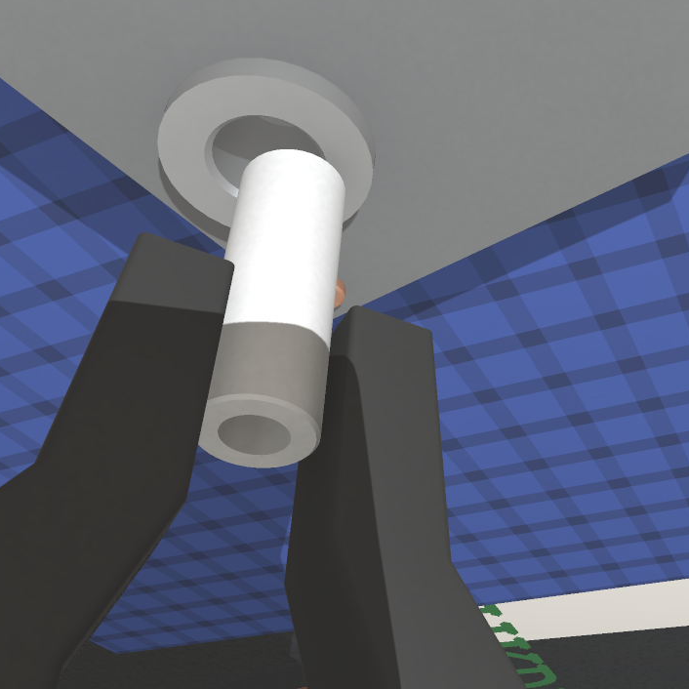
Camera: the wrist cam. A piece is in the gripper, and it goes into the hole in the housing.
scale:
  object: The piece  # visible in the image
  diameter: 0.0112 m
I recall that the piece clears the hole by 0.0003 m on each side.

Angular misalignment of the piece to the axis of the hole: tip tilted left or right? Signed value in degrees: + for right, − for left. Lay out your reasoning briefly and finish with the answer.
Tip at (293,190)
30 mm back along its center line: (256,422)
If it were straight, that would be at (246,429)
The difference has a component of 8.3 px right
At about 11.75 px/mm, that's 8.3 / 11.75 = 0.7 mm
Its tail end leans asin(0.7 / 30) = 1° that way, so its tip points left
Final answer: -1
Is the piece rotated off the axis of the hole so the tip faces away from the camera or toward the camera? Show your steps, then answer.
If it were straight, the piece would be seen about 45° from end-on
It's seen about 42° from end-on
Its tail end leans 45 - 42 = 3° toward the camera, so its tip points away from the camera
Final answer: Away
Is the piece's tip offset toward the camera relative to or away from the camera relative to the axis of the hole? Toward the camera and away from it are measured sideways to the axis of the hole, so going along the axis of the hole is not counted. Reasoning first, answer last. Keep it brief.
Tip at (293,190), hole at (266,164)
Gap along the axis ≈ 2.3 mm
Pushed straight in, it lands at (296,175)
Its miss has a component of 4.1 px away from the camera
Scale that way ≈ 6.73 px/mm
Offset = 4.1 / 6.73 = 0.6 mm
Final answer: Away
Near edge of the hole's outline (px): (274,122)
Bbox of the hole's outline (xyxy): [210, 120, 321, 203]
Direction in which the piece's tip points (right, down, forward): [0.00, -0.76, 0.65]
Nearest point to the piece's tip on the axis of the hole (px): (262,178)
